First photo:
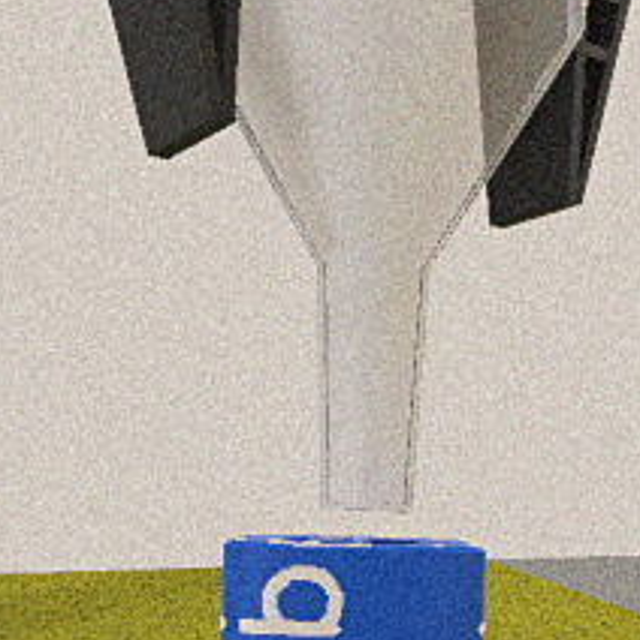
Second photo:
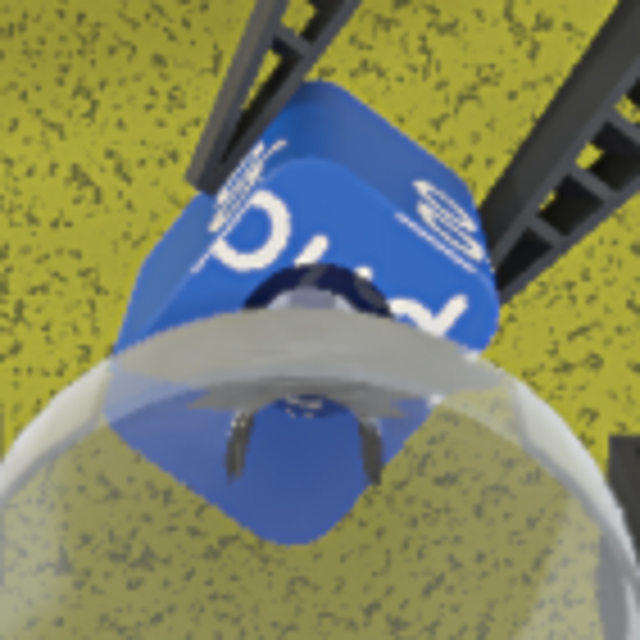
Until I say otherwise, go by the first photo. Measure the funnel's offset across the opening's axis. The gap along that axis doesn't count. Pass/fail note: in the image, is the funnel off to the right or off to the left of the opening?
Off to the right
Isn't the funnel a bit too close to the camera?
Yes
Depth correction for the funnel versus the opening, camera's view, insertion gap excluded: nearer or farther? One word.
farther
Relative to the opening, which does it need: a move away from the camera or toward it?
away
